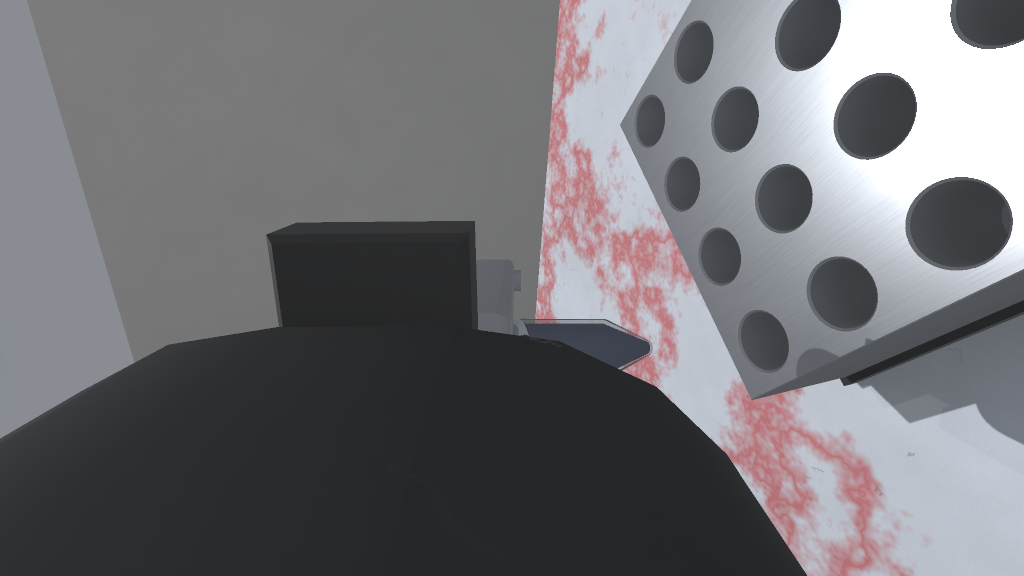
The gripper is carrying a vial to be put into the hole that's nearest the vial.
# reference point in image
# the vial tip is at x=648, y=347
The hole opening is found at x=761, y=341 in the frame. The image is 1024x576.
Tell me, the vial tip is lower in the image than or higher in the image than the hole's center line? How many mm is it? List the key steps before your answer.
Tip at x=648, y=347, hole at x=761, y=341
Gap along the axis ≈ 50.5 mm
Pushed straight in, it lands at x=761, y=326
Its miss has a component of 14.2 px up in the image
Scale that way ≈ 2.72 px/mm
Offset = 14.2 / 2.72 = 5.2 mm
So: higher, 5.2 mm

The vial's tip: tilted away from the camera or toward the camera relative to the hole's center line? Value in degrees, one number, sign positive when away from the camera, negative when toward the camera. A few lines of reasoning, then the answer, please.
If it were straight, the vial would be seen about 56° from end-on
It's seen about 54° from end-on
Its rear end leans 56 - 54 = 2° toward the camera, so its tip points away from the camera
So: 2

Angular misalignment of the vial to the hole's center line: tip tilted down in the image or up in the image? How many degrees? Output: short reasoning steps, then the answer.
Tip at x=648, y=347
20 mm back along its center line: x=597, y=348
If it were straight, that would be at x=597, y=357
The difference has a component of 8.0 px up in the image
At about 3.11 px/mm, that's 8.0 / 3.11 = 2.6 mm
Its rear end leans asin(2.6 / 20) = 7° that way, so its tip points down in the image
So: down, 7 degrees
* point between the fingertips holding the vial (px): x=486, y=345
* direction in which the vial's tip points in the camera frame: [0.93, 0.03, 0.38]
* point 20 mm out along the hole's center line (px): x=720, y=349
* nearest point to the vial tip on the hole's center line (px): x=649, y=363
